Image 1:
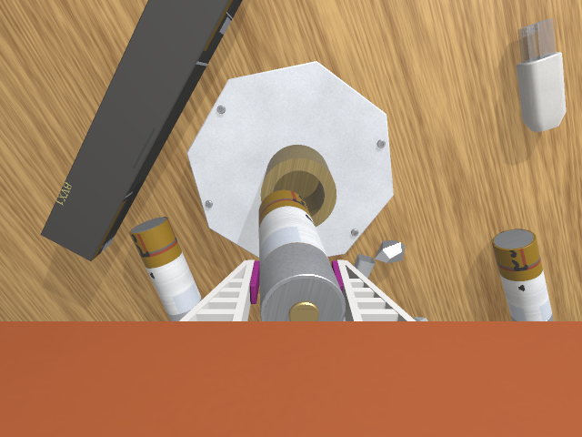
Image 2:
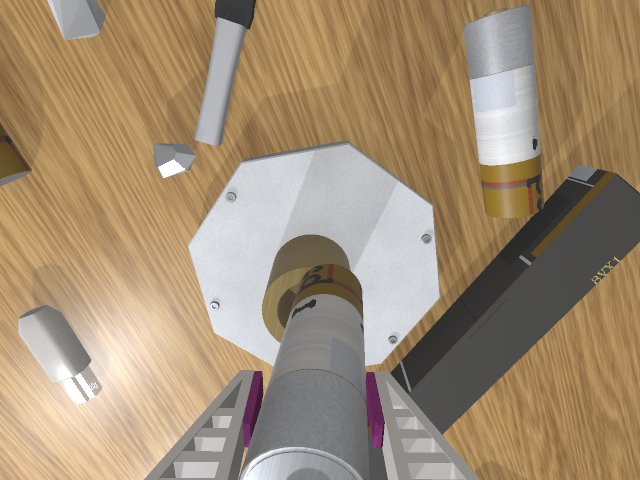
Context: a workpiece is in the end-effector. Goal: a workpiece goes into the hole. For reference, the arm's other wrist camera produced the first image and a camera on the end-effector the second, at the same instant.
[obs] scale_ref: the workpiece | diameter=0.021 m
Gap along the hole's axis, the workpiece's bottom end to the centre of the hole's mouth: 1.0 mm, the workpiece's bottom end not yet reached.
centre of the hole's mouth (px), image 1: (298, 195)
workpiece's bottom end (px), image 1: (283, 213)
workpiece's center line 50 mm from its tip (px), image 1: (295, 271)
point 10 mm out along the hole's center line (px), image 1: (299, 203)
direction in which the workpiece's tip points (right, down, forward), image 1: [-0.09, -0.36, 0.93]
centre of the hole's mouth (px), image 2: (309, 311)
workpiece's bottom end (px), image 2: (330, 293)
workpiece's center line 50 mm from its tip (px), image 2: (315, 405)
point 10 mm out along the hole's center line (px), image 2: (309, 327)
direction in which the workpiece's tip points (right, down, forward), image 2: [0.09, -0.33, 0.94]
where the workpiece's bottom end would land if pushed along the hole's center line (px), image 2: (329, 291)
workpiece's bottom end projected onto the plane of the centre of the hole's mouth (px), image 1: (283, 212)

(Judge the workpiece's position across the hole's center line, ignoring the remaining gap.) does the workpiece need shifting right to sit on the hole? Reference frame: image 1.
yes

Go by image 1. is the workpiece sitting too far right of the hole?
no

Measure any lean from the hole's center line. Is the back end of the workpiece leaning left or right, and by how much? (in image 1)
Right, 5°

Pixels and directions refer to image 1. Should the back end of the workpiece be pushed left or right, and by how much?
Left, 5°

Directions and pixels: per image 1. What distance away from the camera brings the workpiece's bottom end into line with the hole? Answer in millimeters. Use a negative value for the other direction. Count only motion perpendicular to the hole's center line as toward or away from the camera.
-7.4
